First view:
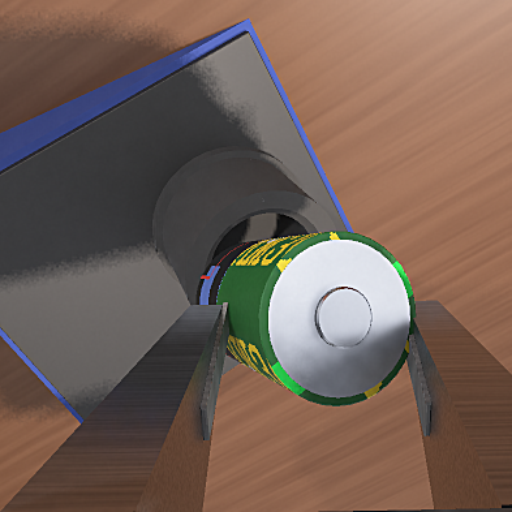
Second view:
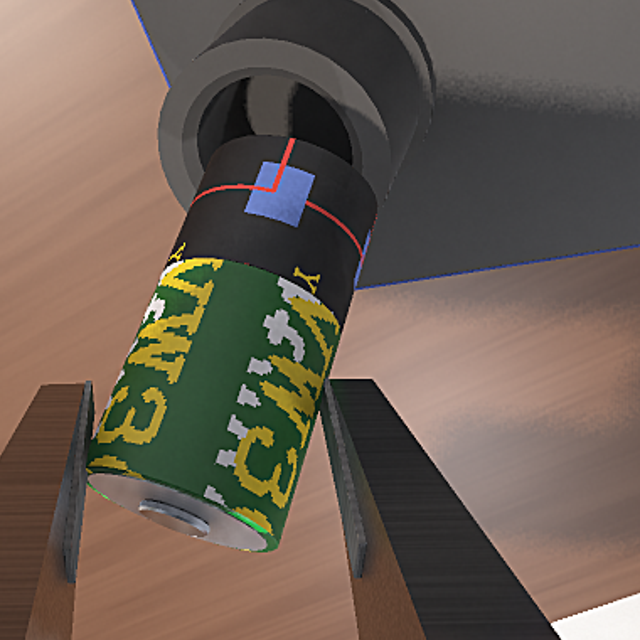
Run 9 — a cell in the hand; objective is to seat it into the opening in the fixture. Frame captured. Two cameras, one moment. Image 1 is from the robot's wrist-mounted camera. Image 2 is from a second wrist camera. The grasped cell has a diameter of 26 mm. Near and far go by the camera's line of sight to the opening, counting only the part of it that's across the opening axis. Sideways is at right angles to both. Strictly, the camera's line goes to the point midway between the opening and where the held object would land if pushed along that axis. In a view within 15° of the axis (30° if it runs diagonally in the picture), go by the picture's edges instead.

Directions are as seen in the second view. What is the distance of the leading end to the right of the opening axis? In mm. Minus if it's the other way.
5.8

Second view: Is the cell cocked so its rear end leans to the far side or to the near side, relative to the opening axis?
Far side

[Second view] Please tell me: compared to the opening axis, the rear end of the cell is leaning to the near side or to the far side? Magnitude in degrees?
Far side, 23.6°

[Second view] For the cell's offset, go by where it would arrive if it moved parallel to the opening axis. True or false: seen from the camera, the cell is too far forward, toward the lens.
True

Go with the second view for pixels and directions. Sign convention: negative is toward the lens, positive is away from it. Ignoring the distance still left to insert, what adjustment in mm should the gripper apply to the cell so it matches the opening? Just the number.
4.2
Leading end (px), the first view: (253, 300)
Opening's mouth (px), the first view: (266, 267)
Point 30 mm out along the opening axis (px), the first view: (316, 333)
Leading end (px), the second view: (291, 190)
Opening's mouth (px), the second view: (268, 158)
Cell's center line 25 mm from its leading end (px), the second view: (239, 336)
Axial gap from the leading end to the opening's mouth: 11.0 mm
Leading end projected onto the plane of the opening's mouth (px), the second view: (311, 159)
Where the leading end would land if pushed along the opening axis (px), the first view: (238, 277)
